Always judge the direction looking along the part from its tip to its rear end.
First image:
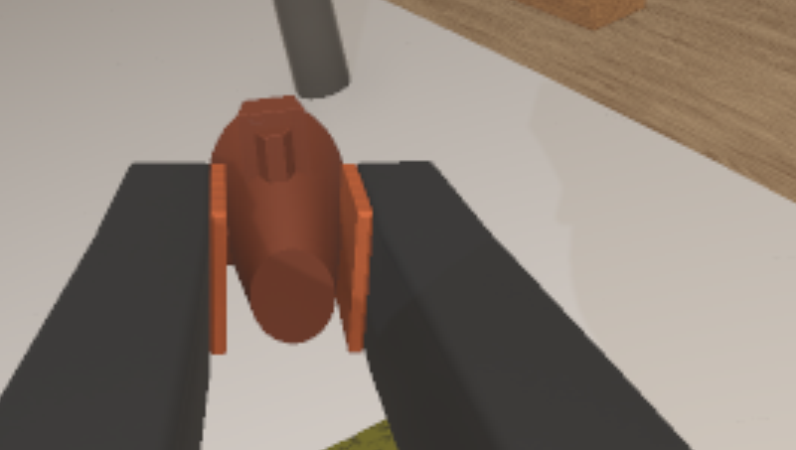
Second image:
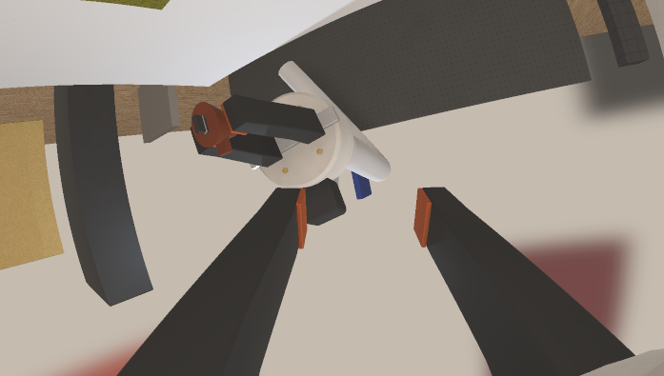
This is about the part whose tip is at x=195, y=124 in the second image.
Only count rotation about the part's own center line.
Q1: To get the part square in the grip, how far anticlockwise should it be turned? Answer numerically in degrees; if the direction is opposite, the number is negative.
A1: 7

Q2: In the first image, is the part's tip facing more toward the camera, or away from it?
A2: away

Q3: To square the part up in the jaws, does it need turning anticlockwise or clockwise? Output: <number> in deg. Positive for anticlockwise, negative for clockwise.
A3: 7
